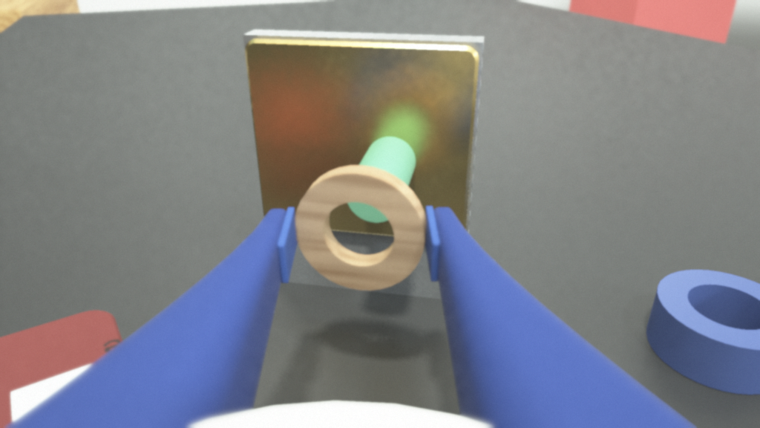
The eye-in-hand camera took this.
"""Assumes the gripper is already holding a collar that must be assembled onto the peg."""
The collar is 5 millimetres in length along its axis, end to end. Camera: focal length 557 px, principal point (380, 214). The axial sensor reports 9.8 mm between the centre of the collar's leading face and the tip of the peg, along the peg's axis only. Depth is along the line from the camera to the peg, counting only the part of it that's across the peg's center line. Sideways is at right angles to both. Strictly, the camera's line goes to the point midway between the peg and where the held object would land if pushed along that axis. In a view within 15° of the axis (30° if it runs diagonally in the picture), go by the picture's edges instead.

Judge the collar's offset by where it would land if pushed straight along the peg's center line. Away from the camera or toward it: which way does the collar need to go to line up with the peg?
toward
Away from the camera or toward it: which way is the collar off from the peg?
away
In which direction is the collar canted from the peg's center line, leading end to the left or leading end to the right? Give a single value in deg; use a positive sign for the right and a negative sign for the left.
0
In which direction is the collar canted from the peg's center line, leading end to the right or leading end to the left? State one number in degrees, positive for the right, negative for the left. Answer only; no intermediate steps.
0
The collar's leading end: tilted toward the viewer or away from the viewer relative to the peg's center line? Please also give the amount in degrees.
0 deg
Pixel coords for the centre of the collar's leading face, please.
(363, 224)
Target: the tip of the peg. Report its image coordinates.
(373, 197)
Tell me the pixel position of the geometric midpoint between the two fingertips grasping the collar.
(360, 224)
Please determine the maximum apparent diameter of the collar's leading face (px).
128 px
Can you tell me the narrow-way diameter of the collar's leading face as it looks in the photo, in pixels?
110 px
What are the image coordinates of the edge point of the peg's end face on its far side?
(363, 219)
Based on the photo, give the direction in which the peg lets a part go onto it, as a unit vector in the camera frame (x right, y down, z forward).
[0.19, -0.46, 0.87]
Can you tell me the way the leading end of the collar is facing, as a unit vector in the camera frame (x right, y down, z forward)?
[0.19, -0.45, 0.87]
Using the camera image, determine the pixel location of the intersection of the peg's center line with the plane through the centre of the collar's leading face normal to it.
(365, 215)
